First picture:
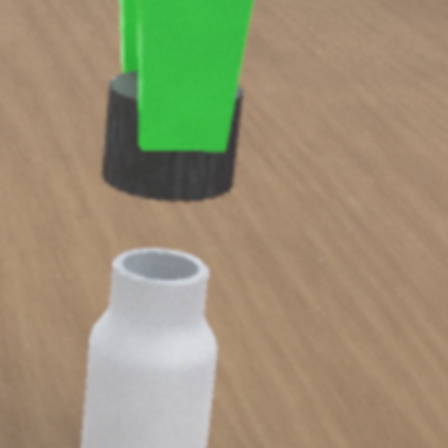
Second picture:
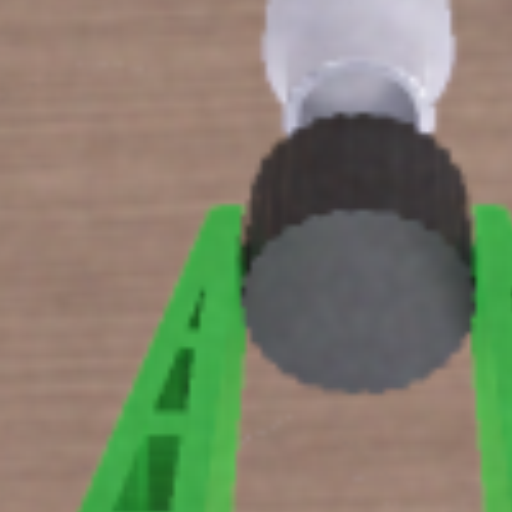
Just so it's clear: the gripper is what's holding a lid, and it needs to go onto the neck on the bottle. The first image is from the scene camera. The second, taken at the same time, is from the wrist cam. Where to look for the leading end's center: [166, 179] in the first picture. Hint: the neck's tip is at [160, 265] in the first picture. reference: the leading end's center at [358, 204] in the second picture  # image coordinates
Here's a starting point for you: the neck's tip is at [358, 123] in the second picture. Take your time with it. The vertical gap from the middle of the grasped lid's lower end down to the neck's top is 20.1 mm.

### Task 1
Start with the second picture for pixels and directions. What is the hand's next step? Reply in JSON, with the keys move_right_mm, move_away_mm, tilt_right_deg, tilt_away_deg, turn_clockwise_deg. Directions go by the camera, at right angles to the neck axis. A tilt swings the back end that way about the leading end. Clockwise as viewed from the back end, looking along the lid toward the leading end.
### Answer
{"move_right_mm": 0.0, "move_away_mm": 0.4, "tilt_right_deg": 0, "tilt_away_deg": 0, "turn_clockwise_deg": 0}
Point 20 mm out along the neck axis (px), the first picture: [168, 180]
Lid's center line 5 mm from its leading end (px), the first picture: [169, 157]
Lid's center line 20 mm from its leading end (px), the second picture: [358, 301]
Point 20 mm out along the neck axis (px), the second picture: [358, 206]
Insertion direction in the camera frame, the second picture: [0.00, -0.53, 0.85]
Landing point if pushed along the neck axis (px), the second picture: [358, 120]
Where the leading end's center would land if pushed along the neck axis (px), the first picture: [158, 265]
